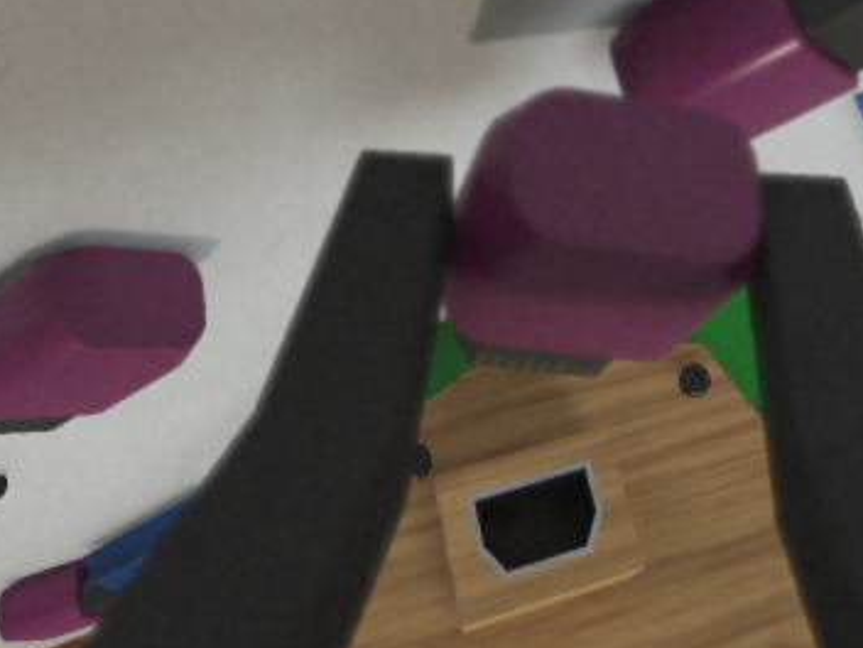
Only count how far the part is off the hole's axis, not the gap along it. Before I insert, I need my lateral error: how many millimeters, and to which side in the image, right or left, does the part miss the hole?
7.3 mm, left
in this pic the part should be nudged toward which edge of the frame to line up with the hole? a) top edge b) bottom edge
b
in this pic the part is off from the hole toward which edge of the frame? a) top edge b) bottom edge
a
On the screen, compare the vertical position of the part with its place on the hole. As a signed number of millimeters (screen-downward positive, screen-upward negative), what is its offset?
-8.6 mm
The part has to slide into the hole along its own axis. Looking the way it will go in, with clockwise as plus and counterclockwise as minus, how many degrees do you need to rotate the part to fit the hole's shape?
-19°
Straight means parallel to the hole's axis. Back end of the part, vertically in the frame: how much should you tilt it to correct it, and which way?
3°, down
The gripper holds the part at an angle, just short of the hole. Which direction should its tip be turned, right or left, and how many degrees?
Right, 9 degrees
